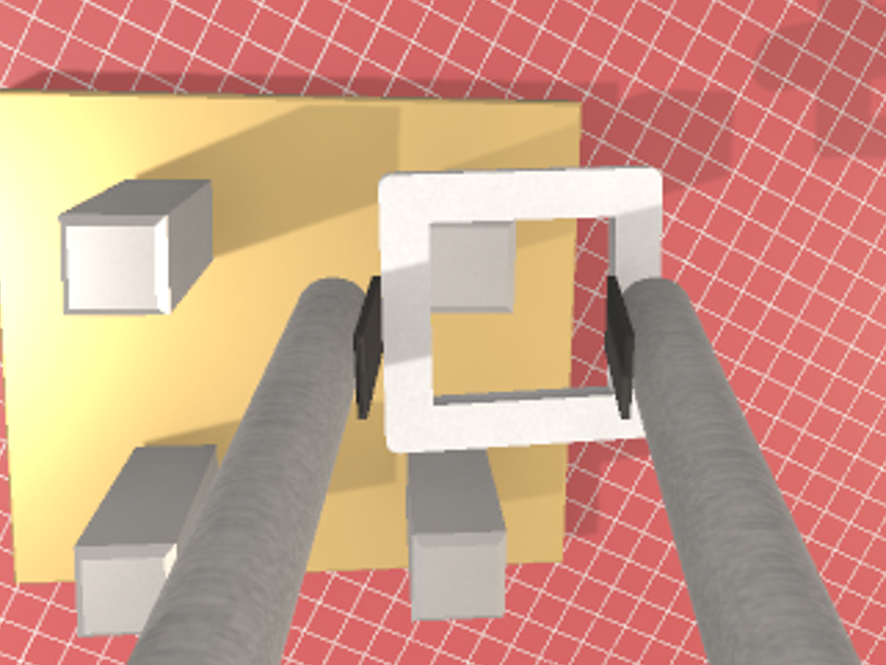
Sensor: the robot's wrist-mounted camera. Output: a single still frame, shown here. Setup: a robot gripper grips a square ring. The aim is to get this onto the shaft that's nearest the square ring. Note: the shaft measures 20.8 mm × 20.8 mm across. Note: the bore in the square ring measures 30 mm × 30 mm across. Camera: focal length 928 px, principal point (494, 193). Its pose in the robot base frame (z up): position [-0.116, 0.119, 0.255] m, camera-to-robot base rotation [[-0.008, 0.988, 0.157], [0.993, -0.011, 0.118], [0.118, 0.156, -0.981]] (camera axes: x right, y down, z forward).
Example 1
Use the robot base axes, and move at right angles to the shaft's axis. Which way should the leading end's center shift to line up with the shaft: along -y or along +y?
-y
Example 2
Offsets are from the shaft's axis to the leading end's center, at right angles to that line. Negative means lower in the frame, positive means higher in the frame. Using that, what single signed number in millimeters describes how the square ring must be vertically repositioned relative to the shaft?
-3.2 mm
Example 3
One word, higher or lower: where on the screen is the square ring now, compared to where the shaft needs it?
higher
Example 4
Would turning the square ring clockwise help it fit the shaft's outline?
Yes.
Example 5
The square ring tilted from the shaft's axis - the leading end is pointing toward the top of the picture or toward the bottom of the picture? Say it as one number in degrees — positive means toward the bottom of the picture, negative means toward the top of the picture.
1
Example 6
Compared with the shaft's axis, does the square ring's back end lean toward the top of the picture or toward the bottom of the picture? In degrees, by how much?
Up, 1 degree
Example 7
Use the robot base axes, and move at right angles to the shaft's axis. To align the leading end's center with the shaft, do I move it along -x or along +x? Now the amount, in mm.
+x, 3.3 mm
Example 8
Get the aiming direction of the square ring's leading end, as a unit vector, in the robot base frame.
[0.01, -0.01, -1.00]
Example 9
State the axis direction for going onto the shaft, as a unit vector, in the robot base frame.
[0.00, 0.00, -1.00]
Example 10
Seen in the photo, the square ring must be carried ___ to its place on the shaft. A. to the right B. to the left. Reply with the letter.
B
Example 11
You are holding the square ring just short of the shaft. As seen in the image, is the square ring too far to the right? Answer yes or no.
Yes
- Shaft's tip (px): (467, 267)
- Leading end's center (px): (519, 304)
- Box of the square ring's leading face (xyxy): [377, 164, 654, 442]
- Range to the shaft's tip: 19.4 cm
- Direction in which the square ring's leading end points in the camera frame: [-0.13, -0.14, 0.98]
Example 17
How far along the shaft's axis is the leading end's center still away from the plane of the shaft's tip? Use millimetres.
Unclear from nearly end-on: about 30 to 50 mm. A look from the side would help.
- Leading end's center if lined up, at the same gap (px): (488, 323)
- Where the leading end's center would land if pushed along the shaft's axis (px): (491, 251)
